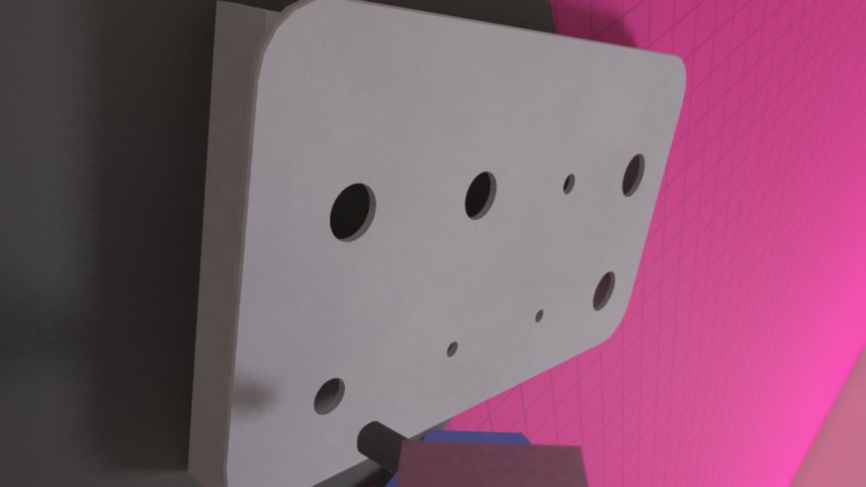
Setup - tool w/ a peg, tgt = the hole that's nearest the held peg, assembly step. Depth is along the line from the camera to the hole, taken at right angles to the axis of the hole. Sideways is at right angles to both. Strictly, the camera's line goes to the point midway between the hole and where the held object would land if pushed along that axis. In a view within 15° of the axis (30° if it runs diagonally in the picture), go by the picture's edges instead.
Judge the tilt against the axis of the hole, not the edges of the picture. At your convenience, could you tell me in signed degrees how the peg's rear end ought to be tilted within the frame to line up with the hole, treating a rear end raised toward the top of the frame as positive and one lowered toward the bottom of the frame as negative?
-3.9°
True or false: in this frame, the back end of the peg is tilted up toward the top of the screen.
True
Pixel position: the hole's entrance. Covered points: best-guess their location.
(329, 396)
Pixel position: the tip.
(365, 434)
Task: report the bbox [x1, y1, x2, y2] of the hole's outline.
[313, 377, 345, 415]
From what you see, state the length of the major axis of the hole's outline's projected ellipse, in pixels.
42 px
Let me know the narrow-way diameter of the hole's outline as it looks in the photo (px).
25 px
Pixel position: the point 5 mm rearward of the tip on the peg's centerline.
(385, 446)
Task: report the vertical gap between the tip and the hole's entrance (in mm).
11.3 mm
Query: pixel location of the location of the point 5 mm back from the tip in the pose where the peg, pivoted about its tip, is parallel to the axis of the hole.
(384, 448)
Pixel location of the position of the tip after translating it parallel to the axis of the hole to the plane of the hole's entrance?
(324, 406)
